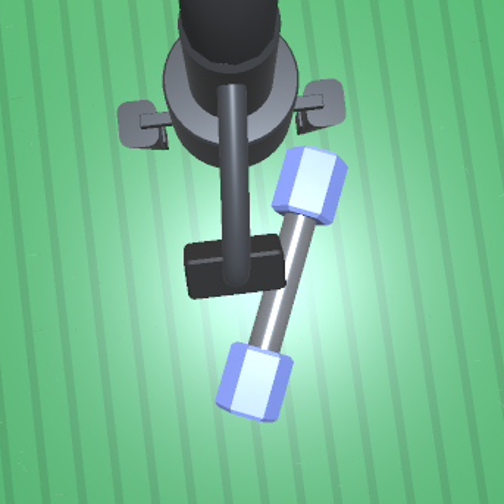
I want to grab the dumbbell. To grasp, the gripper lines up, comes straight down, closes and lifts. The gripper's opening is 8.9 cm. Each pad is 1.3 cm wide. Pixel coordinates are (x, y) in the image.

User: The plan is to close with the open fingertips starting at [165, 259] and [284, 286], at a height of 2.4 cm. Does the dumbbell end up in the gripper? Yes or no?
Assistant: No
